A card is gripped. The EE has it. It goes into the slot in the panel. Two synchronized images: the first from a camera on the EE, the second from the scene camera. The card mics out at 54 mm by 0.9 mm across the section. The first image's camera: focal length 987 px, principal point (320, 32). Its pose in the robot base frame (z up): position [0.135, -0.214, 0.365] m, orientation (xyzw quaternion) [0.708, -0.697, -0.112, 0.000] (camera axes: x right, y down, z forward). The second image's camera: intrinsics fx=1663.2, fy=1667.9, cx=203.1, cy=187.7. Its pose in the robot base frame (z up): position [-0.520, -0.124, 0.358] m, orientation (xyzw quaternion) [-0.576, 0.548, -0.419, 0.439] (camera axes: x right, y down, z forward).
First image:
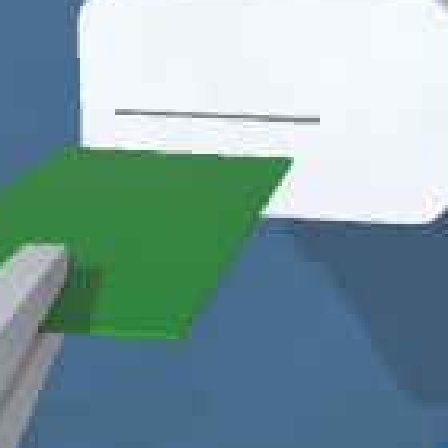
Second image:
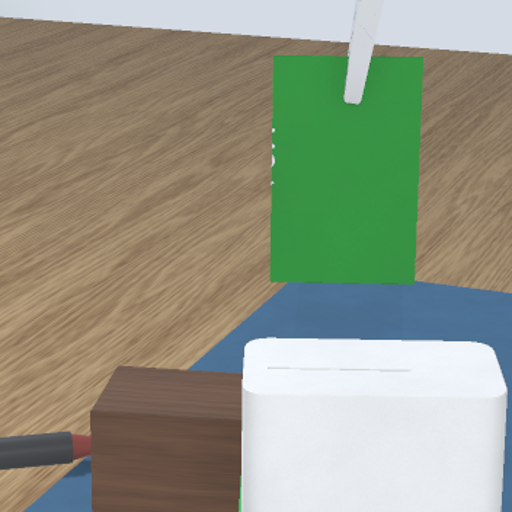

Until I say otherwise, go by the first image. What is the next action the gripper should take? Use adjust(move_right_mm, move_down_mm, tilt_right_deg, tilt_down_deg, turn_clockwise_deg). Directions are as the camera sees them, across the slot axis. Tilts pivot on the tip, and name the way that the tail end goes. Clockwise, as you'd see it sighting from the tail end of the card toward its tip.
adjust(0.0, 0.0, 0, 0, 0)

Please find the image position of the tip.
(175, 153)

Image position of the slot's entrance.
(215, 116)

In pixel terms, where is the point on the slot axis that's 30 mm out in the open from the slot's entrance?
(181, 148)

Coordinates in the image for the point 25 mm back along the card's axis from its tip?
(138, 188)

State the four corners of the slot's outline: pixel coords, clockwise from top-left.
(119, 110), (315, 118), (315, 123), (119, 115)

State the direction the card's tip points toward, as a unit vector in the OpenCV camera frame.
[0.16, -0.16, 0.98]

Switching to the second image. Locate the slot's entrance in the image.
(339, 369)

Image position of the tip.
(342, 283)

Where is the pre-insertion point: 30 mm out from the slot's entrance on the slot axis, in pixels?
(341, 294)

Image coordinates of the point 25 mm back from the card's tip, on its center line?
(343, 218)

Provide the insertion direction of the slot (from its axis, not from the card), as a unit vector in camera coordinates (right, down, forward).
[0.00, 0.96, 0.26]

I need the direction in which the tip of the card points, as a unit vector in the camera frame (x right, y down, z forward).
[0.00, 0.96, 0.26]

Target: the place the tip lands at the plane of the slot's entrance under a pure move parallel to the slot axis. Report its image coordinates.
(339, 369)

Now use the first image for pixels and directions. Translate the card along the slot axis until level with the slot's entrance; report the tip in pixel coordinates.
(215, 116)

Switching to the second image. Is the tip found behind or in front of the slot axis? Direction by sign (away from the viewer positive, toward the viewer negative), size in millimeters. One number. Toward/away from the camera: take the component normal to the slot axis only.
0
